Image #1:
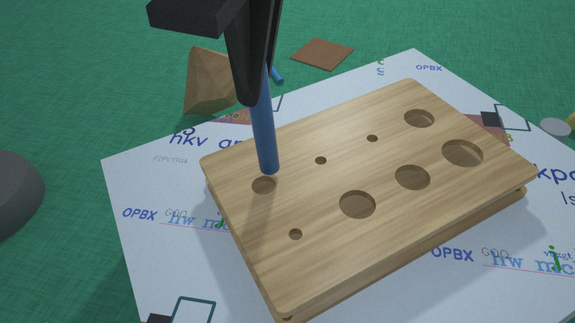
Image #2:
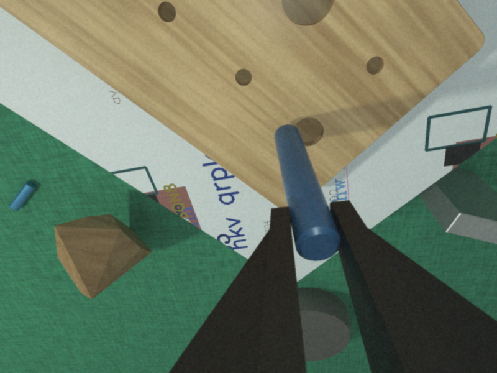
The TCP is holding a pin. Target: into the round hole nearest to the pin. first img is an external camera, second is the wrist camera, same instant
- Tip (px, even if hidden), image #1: [269, 168]
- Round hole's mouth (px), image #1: [263, 185]
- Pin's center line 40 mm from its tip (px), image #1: [261, 115]
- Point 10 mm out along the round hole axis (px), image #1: [261, 172]
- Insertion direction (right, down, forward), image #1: [0.05, 0.70, 0.72]
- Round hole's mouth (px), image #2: [308, 132]
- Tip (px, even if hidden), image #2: [286, 135]
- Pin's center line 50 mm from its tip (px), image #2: [305, 201]
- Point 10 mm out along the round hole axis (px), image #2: [310, 141]
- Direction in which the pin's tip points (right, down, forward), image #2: [-0.01, -0.52, 0.85]
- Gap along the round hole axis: 4 mm
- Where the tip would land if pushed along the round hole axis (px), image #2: [286, 132]
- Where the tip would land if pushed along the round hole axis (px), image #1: [270, 172]

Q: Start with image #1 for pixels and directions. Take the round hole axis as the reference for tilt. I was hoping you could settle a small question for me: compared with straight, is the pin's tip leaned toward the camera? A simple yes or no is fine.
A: No

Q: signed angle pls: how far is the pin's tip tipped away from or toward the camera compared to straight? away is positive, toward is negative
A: +3°

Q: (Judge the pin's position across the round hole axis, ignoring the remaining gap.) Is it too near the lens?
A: No

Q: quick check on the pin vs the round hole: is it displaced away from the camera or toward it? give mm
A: away from the camera, 8 mm

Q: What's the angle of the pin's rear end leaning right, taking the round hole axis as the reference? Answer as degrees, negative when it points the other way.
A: -1
